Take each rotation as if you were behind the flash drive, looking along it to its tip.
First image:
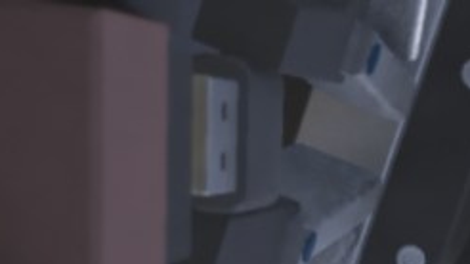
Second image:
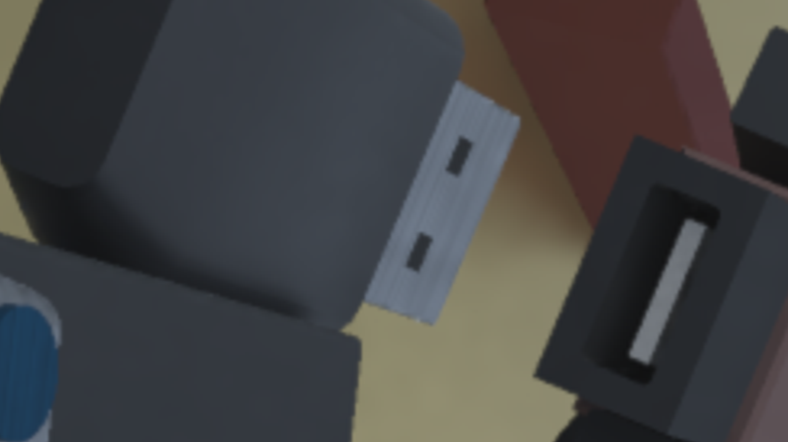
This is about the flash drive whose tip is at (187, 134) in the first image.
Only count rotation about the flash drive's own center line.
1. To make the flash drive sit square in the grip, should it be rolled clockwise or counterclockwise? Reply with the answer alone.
counterclockwise
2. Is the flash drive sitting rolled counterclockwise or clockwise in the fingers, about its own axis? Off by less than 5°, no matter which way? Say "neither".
clockwise
